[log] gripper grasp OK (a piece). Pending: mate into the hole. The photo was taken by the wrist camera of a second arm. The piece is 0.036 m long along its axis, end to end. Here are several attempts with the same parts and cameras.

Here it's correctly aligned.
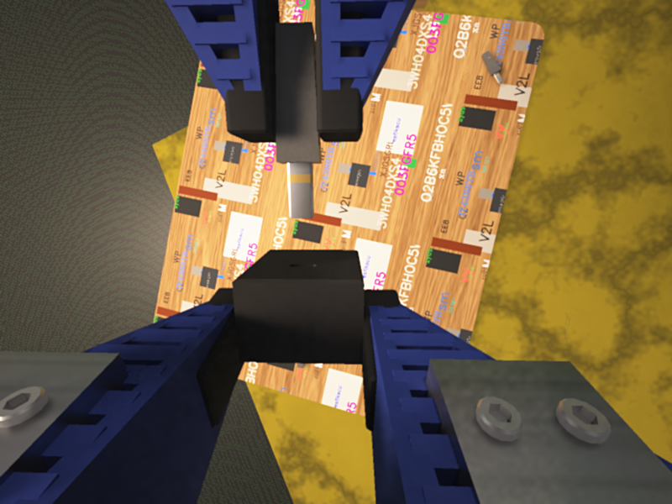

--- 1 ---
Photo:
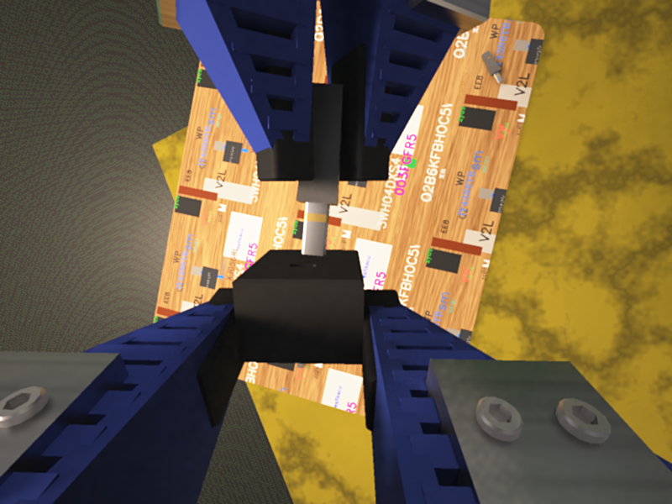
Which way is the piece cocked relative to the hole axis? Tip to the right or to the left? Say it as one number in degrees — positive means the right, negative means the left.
-6.2

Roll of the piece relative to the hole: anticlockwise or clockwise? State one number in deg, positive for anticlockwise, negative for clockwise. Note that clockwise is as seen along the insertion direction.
-1.5

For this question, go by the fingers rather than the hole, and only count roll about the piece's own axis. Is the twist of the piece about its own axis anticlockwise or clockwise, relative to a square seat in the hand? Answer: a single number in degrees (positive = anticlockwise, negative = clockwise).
-30.7

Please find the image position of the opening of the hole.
(302, 265)

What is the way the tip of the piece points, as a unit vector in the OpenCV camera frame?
[-0.09, 0.99, 0.09]

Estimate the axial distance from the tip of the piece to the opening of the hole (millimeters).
2.5

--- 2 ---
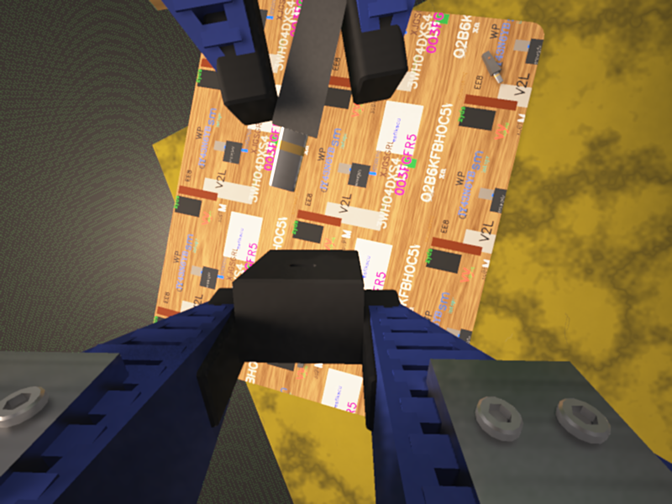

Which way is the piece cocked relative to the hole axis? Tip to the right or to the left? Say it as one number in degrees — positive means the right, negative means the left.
-15.6

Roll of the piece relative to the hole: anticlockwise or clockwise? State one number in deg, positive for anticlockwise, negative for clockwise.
9.0

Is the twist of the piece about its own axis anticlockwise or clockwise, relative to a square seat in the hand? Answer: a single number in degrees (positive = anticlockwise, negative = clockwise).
1.1

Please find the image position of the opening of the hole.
(302, 265)

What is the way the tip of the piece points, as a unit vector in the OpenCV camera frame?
[-0.29, 0.90, 0.32]

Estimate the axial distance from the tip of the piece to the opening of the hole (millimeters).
17.2

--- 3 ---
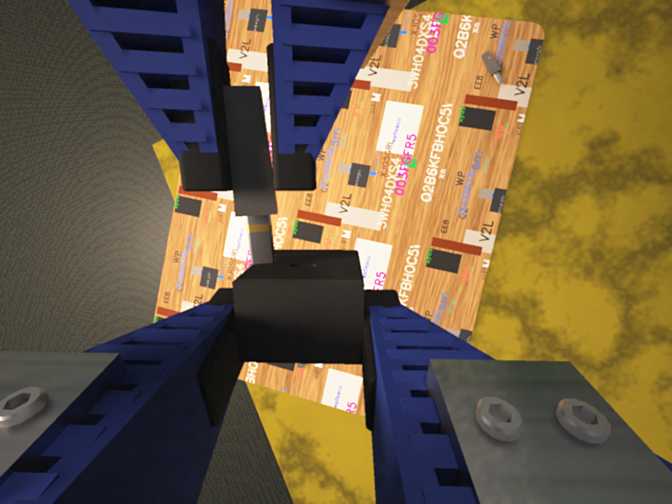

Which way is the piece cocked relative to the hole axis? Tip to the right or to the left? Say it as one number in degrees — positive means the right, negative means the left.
2.6

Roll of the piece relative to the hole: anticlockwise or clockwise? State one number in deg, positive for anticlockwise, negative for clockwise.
11.3

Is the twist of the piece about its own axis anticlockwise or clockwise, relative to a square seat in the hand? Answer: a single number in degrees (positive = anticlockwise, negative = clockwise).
0.1

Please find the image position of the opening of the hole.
(302, 265)

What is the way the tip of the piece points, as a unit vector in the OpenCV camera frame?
[0.03, 0.95, 0.30]

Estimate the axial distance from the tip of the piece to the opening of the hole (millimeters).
0.3

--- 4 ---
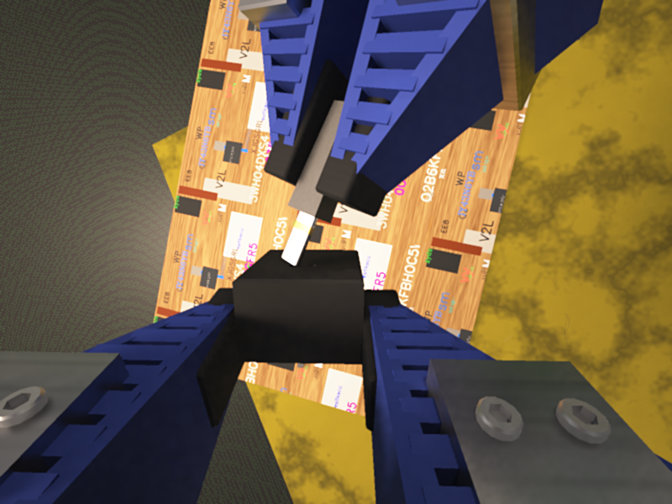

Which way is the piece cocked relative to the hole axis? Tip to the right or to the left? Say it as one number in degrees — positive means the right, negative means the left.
-23.4

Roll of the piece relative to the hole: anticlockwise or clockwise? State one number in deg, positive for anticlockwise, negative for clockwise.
-36.5

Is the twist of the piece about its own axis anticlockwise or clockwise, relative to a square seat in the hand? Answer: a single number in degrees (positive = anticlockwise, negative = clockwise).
0.0

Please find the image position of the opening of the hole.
(302, 265)

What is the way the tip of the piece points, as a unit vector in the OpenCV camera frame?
[-0.39, 0.92, 0.12]

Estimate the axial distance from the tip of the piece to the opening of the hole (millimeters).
0.9

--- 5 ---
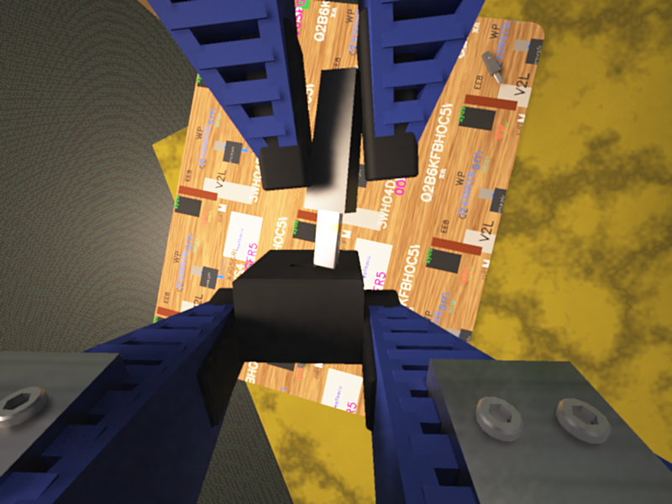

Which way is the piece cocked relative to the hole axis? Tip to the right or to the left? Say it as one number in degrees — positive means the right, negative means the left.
-5.8

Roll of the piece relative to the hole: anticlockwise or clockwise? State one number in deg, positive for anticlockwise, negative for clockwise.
-24.5

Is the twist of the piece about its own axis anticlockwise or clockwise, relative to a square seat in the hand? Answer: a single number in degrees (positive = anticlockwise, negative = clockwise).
-24.5

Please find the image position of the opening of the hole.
(302, 265)

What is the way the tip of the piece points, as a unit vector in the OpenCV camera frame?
[-0.10, 0.97, 0.23]

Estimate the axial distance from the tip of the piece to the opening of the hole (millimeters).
1.5

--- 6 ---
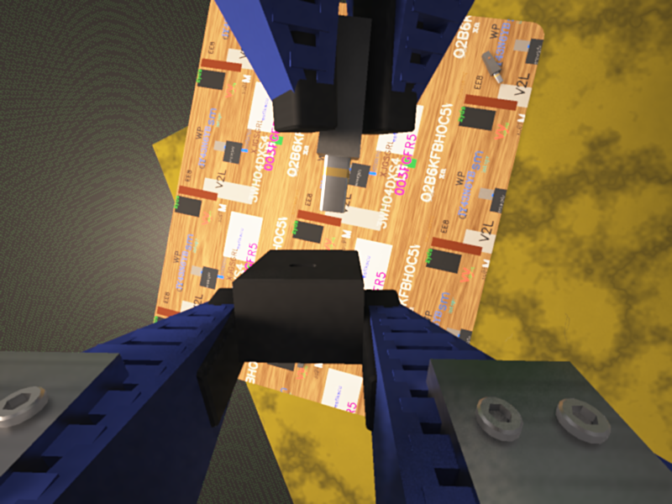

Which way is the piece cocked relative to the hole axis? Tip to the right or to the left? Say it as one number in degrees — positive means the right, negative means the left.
-6.7

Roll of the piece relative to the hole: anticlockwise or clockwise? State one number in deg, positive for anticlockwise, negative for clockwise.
1.3

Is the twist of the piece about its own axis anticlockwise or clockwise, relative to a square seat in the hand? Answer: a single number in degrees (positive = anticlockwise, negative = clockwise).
-28.4

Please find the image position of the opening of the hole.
(302, 265)

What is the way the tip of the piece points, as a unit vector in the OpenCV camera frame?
[-0.11, 0.97, 0.22]

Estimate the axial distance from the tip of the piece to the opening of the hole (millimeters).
12.2

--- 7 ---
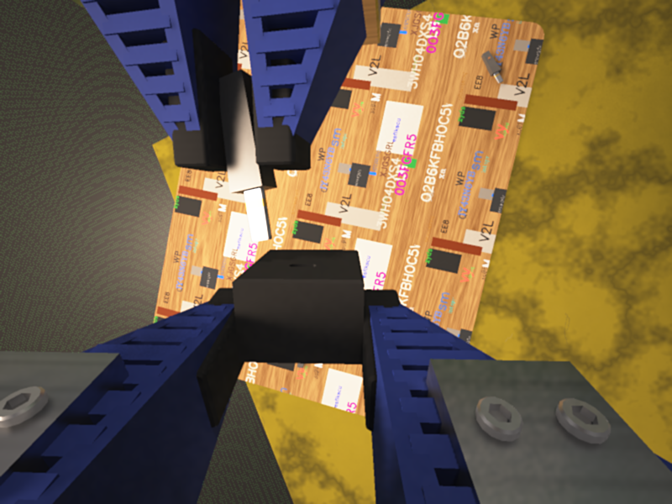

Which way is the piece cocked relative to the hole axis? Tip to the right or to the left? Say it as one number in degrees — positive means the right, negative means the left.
6.0

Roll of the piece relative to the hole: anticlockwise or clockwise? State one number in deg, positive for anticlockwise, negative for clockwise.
-19.7

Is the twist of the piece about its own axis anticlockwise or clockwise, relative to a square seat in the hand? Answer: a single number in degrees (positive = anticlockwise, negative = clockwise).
-12.1

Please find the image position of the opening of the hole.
(302, 265)

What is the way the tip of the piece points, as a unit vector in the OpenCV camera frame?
[0.14, 0.99, 0.08]

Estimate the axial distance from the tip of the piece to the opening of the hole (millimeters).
5.4
